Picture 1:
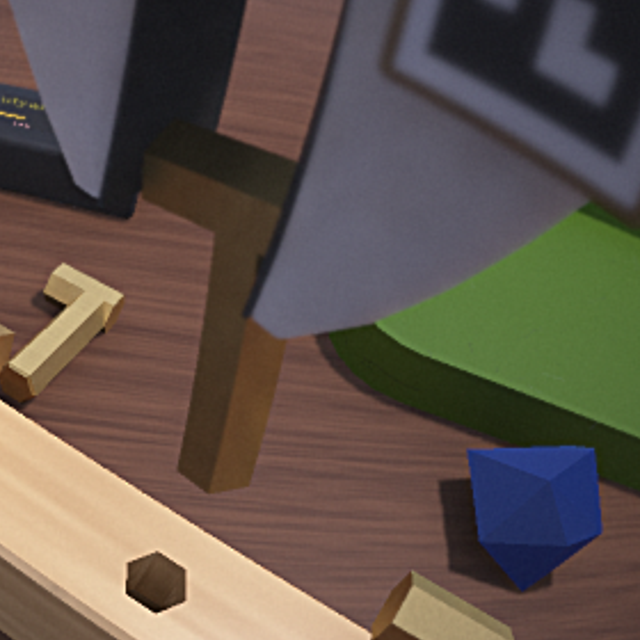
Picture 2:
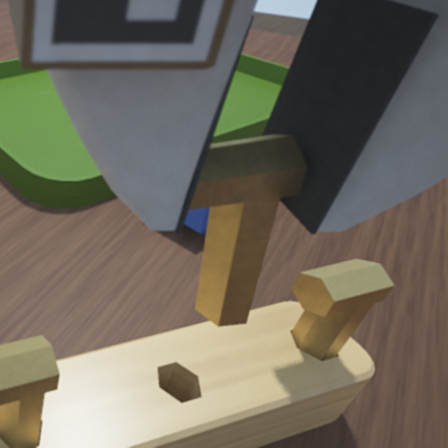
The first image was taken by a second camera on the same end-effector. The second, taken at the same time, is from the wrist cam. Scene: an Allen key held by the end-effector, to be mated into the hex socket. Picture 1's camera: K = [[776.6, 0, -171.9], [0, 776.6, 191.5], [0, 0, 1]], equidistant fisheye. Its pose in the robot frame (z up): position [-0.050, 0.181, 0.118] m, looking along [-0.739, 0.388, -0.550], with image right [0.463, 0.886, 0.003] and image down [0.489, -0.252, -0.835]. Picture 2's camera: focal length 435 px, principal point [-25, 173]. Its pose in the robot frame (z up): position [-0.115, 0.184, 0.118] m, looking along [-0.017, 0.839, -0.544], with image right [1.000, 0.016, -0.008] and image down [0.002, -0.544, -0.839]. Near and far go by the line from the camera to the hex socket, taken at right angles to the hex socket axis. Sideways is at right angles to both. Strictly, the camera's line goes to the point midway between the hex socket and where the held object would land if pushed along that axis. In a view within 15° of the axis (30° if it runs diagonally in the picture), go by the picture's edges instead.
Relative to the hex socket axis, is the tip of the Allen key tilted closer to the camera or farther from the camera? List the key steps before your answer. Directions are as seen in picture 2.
If it were straight, the Allen key would be seen about 47° from end-on
It's seen about 38° from end-on
Its upper end leans 47 - 38 = 9° closer to the camera, so its tip points farther from the camera
Answer: Farther

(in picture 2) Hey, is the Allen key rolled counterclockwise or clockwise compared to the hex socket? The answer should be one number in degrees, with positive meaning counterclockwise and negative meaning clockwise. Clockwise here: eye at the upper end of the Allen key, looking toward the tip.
-16

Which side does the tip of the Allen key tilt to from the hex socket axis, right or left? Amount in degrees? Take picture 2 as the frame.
Right, 7°

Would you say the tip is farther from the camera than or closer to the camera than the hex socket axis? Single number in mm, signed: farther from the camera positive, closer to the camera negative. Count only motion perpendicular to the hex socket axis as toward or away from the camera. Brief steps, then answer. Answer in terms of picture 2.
Picture 2: tip at [221, 307], hex socket at [178, 381]
Picture 1: tip at [215, 467], hex socket at [156, 581]
Let g be the gap along the axis, d the offset away from picture 2's camera, and s the offset to the right in picture 2
s ≈ 1.6 mm
In picture 2 it looks 15.6 mm out along the axis: 0.61 g + 0.79 d - 0.01 s = 15.6
In picture 1 it looks -1.2 mm across the axis (right is positive): 0.83 d + 0.55 s = -1.2
Solving: g = 28.8 mm, d = -2.5 mm
Answer: -2.5

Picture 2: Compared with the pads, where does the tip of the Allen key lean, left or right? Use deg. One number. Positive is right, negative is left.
11
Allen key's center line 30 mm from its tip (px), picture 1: [262, 225]
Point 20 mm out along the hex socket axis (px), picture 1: [208, 500]
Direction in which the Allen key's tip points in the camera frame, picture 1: [0.13, 0.90, 0.42]
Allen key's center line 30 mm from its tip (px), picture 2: [247, 181]
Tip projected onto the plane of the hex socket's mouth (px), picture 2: [182, 394]
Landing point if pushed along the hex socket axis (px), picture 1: [140, 591]

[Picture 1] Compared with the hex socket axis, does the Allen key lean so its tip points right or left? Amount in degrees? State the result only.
Right, 11°

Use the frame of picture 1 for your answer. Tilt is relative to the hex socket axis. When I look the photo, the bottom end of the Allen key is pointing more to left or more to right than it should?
right
